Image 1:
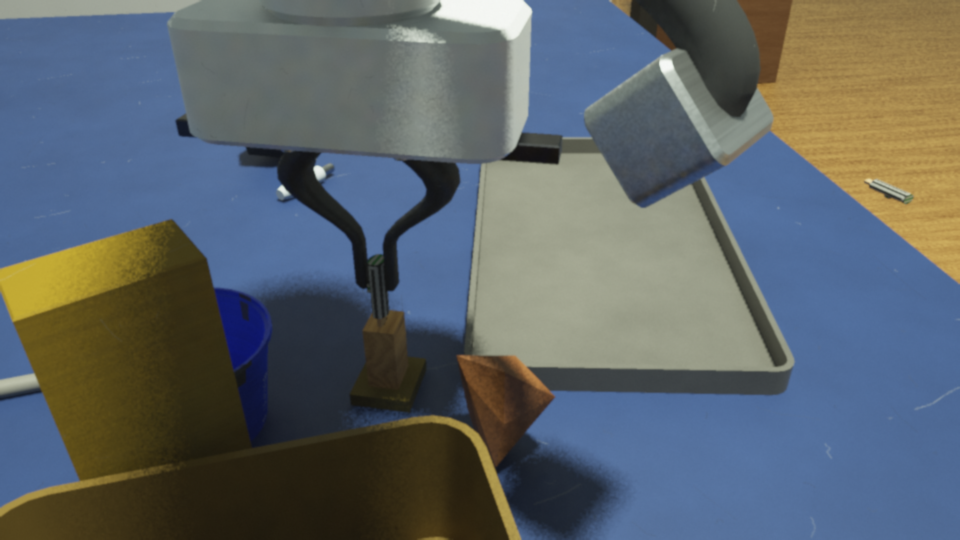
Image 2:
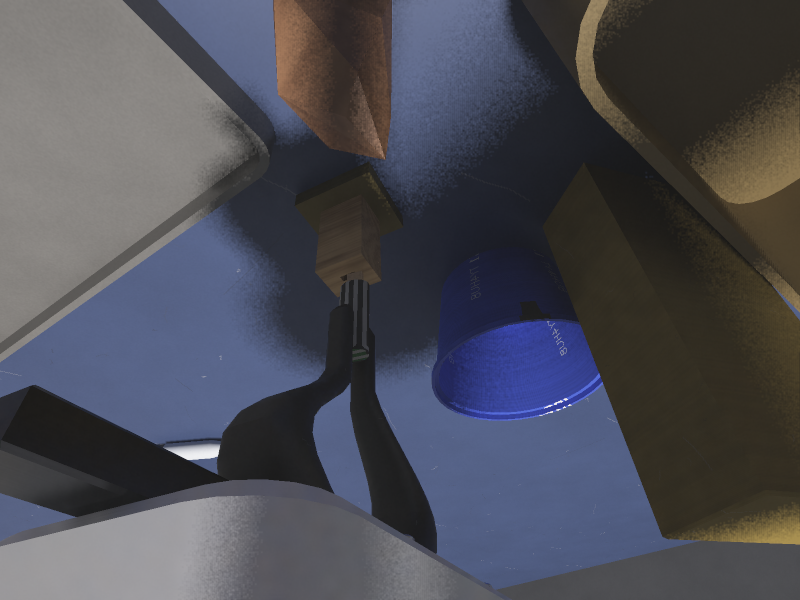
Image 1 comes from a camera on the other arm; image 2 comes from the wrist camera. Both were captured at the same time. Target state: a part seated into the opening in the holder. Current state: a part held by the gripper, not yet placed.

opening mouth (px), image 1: [383, 320]
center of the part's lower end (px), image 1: [382, 323]
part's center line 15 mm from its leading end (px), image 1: [379, 288]
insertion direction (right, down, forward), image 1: [0.01, 0.85, 0.53]
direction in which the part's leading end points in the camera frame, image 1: [0.00, 0.85, 0.52]
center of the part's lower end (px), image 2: [355, 274]
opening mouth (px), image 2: [348, 276]
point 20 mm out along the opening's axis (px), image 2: [347, 334]
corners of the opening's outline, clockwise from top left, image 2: [339, 277], [354, 271], [357, 275], [343, 281]
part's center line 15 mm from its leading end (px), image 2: [353, 316]
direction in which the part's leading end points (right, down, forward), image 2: [-0.04, -0.74, 0.67]
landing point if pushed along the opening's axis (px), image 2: [355, 273]
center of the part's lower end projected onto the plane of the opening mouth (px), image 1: [382, 324]

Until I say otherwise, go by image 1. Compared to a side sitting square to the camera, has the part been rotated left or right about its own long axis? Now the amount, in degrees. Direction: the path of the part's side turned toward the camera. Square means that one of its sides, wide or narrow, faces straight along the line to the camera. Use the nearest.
Hard to tell from this view: somewhere between 57° left and 21° left. I'd look again from closer, or from another side.

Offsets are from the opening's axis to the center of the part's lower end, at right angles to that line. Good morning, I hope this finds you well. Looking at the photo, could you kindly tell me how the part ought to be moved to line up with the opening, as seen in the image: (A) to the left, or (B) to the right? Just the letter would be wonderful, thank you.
B

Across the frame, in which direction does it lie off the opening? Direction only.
left

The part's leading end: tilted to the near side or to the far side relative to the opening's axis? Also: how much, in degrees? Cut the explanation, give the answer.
1° to the near side

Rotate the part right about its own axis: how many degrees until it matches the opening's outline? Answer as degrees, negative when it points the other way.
8

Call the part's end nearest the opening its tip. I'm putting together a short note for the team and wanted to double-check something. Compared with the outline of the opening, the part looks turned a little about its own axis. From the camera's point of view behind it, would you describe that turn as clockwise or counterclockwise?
Clockwise

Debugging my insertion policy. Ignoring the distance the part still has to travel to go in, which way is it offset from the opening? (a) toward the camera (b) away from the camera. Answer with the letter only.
a

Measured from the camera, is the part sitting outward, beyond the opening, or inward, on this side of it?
Inward

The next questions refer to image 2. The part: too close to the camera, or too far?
Too close

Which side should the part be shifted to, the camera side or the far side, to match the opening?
The far side, 1 mm.
